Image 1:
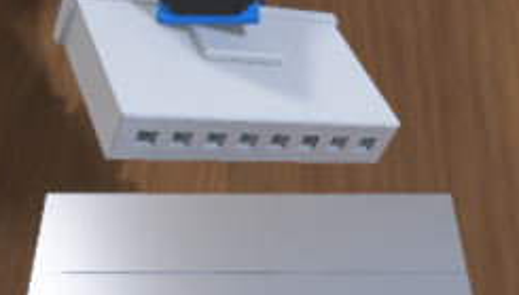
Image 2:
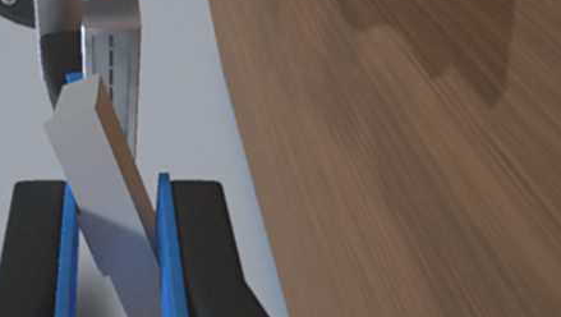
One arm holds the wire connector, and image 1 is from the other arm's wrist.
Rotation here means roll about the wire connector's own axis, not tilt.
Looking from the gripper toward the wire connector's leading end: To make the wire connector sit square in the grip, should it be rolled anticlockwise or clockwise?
clockwise
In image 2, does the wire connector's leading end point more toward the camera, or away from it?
away
